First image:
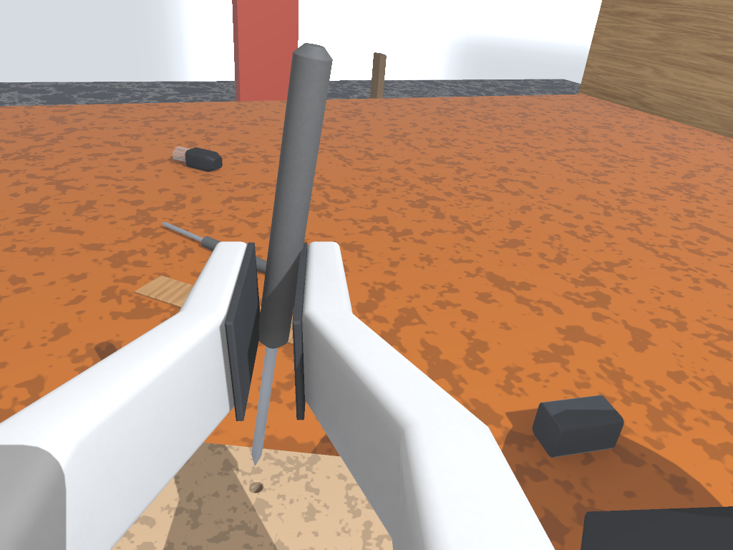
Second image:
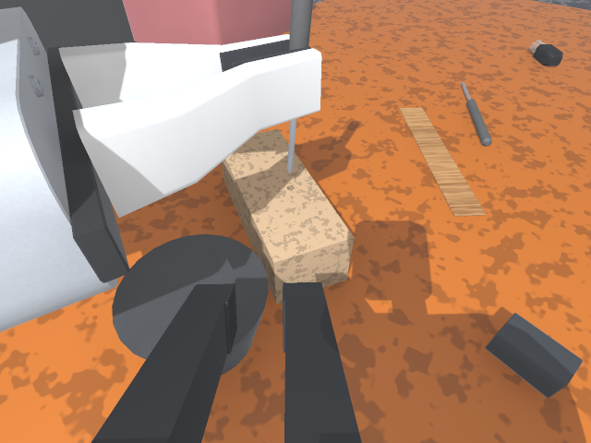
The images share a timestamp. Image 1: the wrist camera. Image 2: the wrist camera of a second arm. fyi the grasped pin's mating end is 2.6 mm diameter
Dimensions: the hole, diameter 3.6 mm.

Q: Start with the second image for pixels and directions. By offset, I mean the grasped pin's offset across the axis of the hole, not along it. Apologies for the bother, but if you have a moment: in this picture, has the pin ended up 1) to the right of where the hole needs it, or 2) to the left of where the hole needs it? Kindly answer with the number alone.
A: 2
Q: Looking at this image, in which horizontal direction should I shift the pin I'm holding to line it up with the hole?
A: To the right.
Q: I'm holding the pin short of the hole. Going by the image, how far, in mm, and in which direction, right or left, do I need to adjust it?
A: 0.7 mm, right
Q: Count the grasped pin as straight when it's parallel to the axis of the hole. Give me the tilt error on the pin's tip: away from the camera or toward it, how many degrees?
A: Away from the camera, 6°
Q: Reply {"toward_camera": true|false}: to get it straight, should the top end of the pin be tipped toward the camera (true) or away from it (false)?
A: {"toward_camera": false}
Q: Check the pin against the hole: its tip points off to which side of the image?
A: Left
